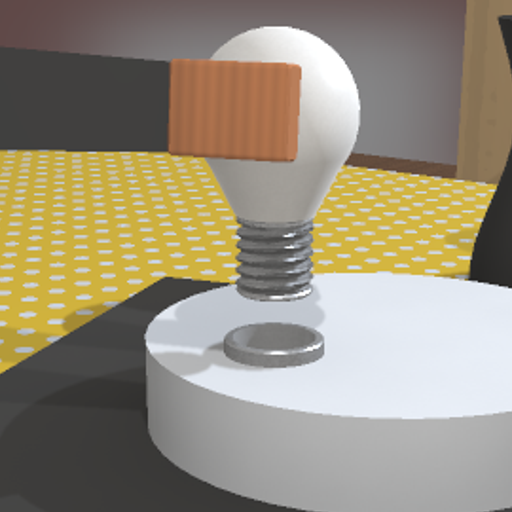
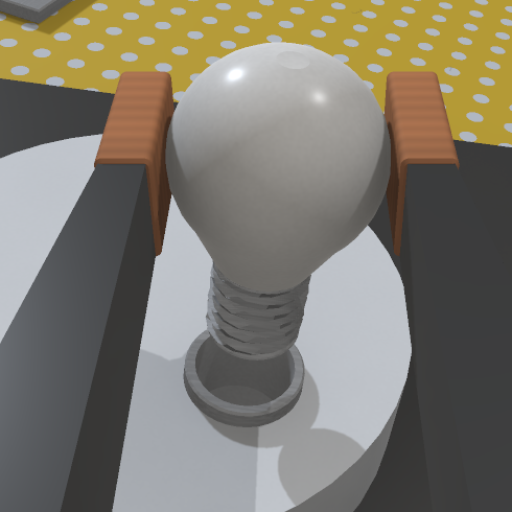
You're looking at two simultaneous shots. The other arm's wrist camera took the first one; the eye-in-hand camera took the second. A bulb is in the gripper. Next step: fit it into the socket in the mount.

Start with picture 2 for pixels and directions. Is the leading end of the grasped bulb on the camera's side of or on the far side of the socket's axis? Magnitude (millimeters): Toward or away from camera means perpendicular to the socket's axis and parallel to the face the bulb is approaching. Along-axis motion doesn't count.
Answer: 0 mm
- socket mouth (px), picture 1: (274, 336)
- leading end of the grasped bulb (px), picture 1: (274, 291)
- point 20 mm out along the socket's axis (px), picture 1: (275, 247)
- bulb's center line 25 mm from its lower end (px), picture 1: (275, 175)
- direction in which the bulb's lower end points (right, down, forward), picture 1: [0.00, 0.94, 0.35]
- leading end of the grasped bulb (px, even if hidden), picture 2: (253, 325)
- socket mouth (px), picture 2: (245, 364)
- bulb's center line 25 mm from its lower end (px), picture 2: (269, 217)
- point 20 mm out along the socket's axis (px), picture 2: (256, 285)
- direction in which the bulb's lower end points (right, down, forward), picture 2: [-0.13, 0.82, 0.55]
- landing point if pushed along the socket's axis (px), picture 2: (247, 364)
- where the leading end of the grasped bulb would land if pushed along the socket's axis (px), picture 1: (274, 337)
